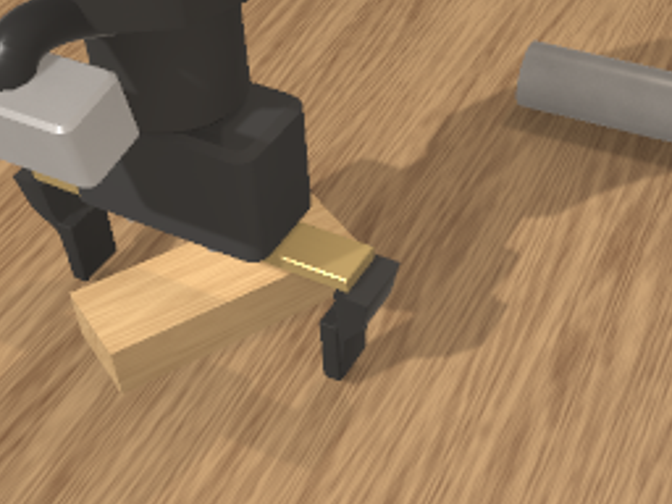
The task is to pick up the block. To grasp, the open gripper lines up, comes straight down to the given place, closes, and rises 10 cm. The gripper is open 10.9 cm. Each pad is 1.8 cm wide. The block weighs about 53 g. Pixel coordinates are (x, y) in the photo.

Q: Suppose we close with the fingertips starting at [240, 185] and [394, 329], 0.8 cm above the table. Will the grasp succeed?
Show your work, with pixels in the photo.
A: Way in: clear.
The fingers overlap it by 1.4 cm from their tips.
Width at the pads: 3.8 cm
Once gripped, the pads press on it head-on.
Weight: about 53 g
Center of mass: [220, 288], 4.2 cm horizontally from the middle of where it's gripped
The pads can hold that.
Answer: Yes.
